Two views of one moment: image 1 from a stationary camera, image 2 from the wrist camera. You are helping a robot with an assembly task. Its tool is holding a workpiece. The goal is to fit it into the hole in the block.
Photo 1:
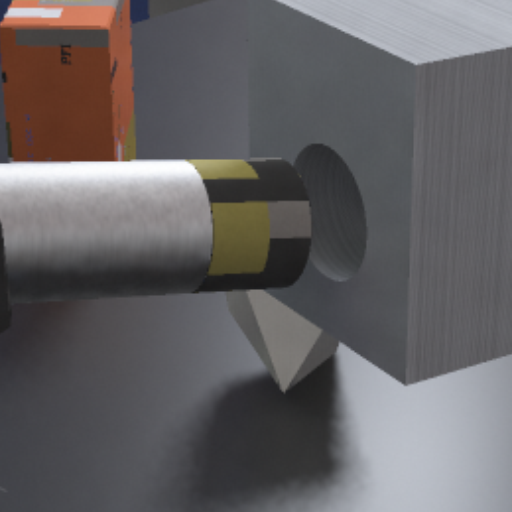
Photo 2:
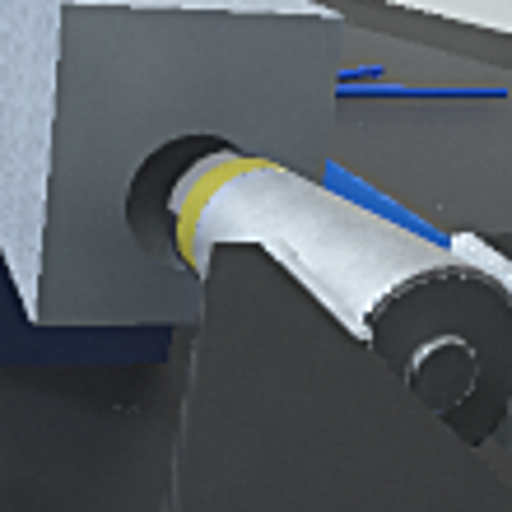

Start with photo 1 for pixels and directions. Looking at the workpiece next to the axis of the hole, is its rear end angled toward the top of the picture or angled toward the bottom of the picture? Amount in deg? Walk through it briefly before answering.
Tip at (282, 223)
30 mm back along its center line: (84, 230)
If it were straight, that would be at (91, 268)
The difference has a component of 37.9 px toward the top of the picture
At about 7.55 px/mm, that's 37.9 / 7.55 = 5.0 mm
Its rear end leans asin(5.0 / 30) = 10° that way, so its tip points toward the bottom of the picture
Answer: Up, 10°
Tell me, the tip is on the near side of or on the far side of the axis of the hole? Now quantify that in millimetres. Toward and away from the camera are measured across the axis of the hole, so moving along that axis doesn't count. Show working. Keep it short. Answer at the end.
Photo 1: tip at (282, 223), hole at (327, 212)
Photo 2: tip at (230, 216), hole at (193, 201)
Let g be the gap along the axis, d the offset away from photo 1's camera, and s the offset downward in photo 1
s ≈ 0.0 mm
In photo 1 it looks 6.6 mm out along the axis: 0.86 g + 0.51 d = 6.6
In photo 2 it looks 2.3 mm across the axis (right is positive): -0.93 d - 0.37 s = 2.3
Solving: g = 9.1 mm, d = -2.5 mm
Answer: Near side, 2.5 mm
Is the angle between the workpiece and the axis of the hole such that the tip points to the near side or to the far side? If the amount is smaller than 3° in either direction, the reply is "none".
none
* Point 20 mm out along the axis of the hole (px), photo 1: (208, 240)
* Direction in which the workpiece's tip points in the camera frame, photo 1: [0.84, -0.09, 0.53]
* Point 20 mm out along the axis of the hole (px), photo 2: (241, 253)
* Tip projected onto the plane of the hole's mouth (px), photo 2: (208, 194)
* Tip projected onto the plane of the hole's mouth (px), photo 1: (336, 210)
